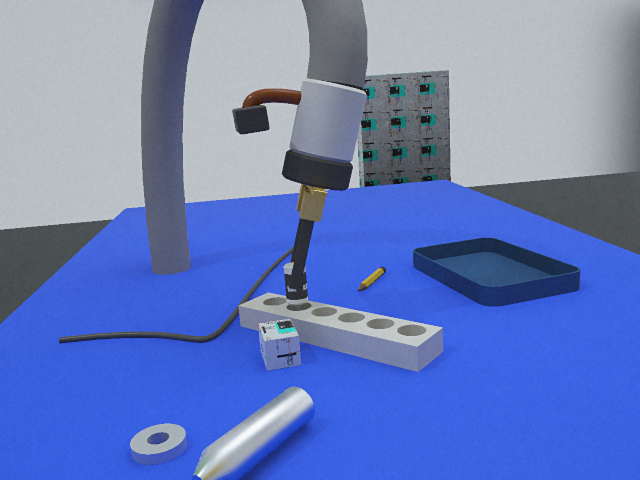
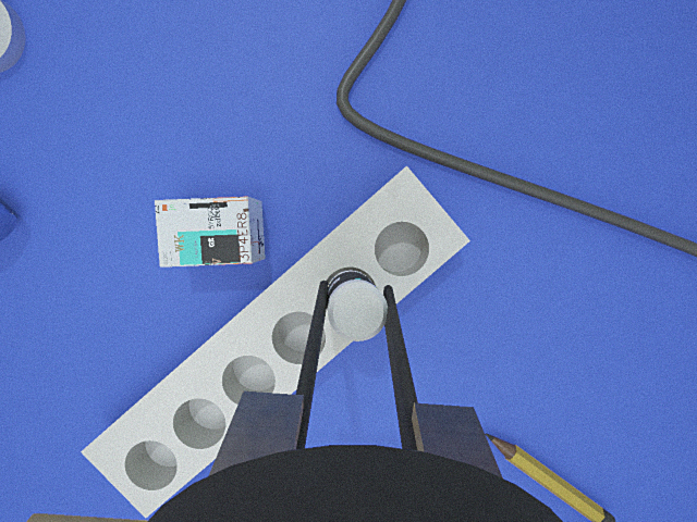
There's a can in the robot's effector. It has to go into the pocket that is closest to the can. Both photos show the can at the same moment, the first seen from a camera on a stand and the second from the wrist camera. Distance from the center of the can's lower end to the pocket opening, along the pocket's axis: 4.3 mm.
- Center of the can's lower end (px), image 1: (297, 302)
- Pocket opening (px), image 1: (298, 306)
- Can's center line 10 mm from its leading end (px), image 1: (296, 293)
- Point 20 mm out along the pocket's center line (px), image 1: (297, 288)
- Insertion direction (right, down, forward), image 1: [0.07, 0.97, 0.24]
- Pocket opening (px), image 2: (349, 294)
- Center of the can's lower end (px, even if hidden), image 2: (350, 293)
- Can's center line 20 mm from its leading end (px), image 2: (353, 301)
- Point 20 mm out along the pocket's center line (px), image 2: (350, 301)
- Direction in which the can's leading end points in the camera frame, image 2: [-0.07, -0.09, 0.99]
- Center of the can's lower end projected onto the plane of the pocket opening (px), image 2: (350, 291)
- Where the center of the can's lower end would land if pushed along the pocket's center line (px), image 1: (297, 306)
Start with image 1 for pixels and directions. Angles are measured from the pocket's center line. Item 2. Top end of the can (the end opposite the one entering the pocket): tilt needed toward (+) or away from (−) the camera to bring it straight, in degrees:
4°
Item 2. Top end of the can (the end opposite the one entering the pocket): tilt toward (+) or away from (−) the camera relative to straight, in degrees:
-4°
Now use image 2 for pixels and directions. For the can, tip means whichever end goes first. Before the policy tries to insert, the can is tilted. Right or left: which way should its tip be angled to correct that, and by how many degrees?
Right, 4 degrees
